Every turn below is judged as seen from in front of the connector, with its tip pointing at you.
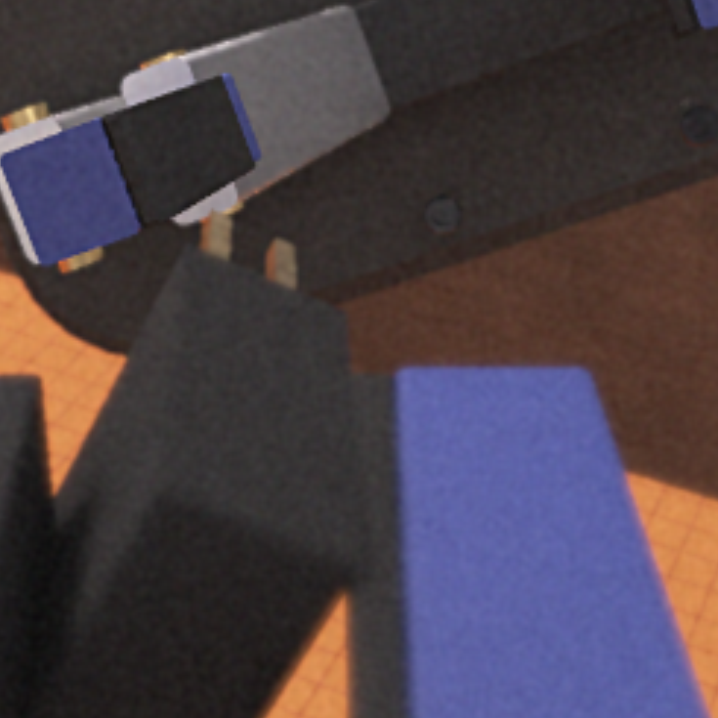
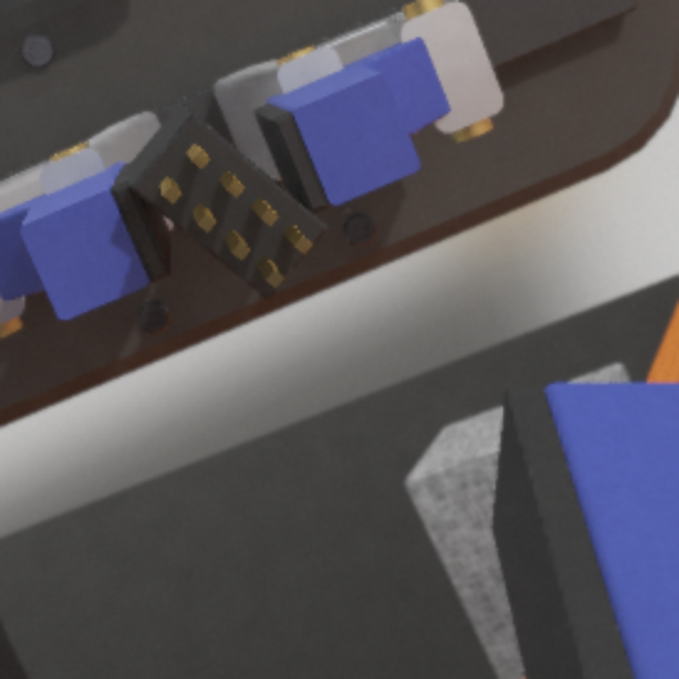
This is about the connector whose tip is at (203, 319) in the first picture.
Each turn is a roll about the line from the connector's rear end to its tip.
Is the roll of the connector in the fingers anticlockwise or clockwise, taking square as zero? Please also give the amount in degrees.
27° anticlockwise
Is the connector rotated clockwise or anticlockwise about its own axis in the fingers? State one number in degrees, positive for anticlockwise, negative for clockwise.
+27
